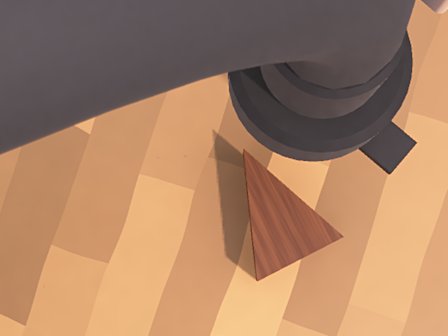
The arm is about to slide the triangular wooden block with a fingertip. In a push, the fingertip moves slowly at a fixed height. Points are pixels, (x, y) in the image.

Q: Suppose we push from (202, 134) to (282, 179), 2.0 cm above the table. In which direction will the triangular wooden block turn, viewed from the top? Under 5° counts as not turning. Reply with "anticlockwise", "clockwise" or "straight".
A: clockwise

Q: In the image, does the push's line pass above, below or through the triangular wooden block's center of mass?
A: Above it

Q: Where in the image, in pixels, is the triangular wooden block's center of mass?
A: (280, 223)
